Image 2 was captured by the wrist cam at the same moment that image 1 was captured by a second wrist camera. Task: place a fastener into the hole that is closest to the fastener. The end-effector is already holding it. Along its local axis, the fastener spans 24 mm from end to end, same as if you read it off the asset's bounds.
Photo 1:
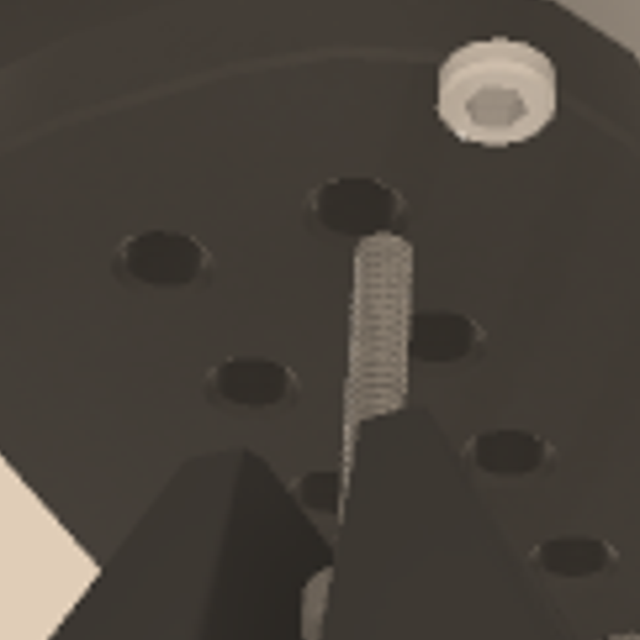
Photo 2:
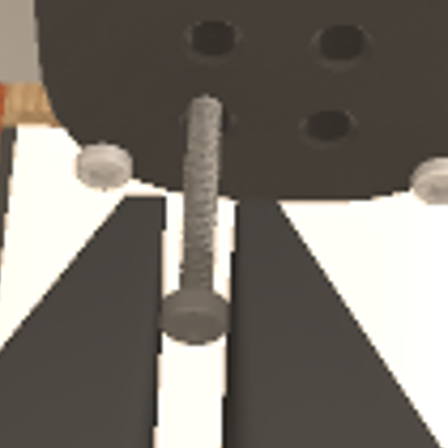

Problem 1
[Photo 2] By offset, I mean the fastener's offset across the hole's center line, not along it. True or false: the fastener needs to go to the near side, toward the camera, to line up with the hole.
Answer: False

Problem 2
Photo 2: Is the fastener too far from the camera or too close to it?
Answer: Too close to the camera, by 3 mm.
